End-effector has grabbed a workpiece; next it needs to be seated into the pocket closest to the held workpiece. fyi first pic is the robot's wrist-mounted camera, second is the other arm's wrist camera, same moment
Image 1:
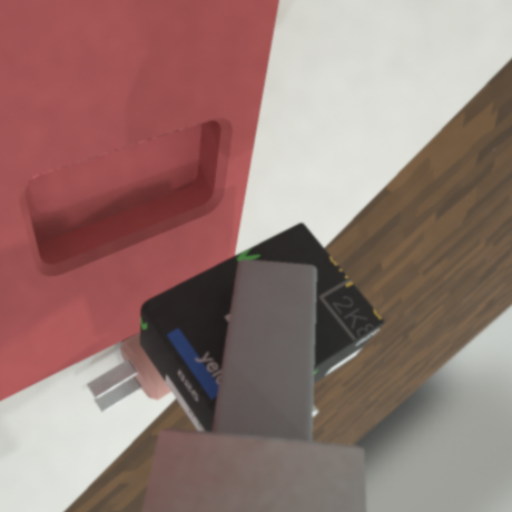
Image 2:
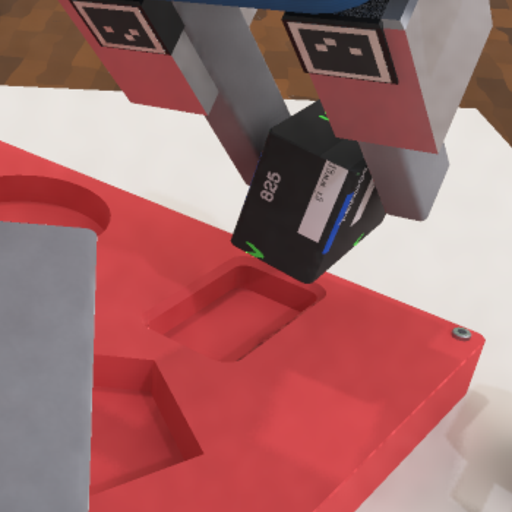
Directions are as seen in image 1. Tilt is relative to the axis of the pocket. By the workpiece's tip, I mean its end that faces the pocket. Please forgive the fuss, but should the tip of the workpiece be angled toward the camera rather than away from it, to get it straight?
No

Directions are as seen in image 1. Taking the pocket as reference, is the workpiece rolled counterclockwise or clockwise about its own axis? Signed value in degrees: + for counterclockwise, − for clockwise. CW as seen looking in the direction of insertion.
+4

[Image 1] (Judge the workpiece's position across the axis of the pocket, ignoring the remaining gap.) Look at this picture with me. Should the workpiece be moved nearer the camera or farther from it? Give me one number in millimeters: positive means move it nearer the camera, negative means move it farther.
+14.6 mm

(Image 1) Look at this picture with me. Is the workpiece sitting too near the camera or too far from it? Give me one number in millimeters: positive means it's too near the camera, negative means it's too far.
-14.6 mm

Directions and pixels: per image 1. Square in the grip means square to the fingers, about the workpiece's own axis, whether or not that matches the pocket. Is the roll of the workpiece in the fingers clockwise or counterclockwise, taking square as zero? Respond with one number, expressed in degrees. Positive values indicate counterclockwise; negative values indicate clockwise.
0
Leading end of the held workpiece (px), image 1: (221, 283)
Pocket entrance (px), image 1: (137, 197)
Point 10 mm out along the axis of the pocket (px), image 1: (160, 224)
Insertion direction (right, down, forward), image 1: [-0.61, -0.70, 0.38]
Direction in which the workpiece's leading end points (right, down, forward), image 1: [-0.58, -0.78, 0.24]
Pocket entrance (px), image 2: (236, 304)
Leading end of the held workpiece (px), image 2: (308, 231)
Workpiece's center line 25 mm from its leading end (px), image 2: (344, 146)
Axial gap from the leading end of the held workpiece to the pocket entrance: 24.0 mm
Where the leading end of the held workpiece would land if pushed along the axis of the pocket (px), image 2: (291, 309)
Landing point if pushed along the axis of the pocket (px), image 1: (167, 222)

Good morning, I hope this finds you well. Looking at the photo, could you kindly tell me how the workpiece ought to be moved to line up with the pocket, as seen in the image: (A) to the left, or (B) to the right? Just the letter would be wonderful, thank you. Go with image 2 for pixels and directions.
A

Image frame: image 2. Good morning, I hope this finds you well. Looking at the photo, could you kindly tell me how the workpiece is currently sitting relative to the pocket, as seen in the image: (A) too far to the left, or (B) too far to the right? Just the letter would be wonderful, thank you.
B
